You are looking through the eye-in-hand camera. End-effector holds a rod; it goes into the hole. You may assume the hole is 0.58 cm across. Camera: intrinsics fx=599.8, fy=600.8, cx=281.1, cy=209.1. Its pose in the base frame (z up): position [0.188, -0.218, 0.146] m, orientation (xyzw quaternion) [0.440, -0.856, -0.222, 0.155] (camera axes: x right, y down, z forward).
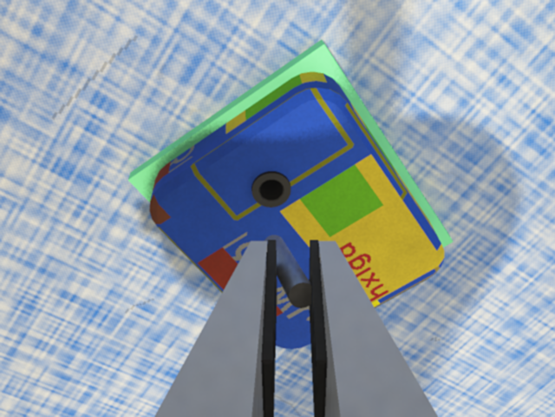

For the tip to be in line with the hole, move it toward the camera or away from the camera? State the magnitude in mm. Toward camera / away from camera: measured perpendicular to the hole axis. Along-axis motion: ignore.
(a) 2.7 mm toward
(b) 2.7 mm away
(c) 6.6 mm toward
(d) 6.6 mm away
a

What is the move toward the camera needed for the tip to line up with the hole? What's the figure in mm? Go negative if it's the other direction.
2.7
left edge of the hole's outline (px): (259, 191)

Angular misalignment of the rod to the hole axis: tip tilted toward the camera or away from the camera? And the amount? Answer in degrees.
16° away

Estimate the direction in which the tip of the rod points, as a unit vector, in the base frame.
[-0.17, 0.26, -0.95]
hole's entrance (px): (271, 190)
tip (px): (273, 245)

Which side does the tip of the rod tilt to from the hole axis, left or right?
left

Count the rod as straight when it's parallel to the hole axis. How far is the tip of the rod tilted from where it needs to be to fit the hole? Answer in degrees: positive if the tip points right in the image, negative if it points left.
-8°

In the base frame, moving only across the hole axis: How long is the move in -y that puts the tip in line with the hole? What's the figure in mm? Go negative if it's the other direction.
2.1

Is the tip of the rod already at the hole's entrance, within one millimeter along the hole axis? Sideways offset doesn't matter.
no
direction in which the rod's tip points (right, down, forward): [-0.18, -0.24, 0.95]
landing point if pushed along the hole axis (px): (268, 200)

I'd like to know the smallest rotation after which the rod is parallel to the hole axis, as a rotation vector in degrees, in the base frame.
[-15, -10, 0]
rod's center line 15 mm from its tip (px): (286, 268)
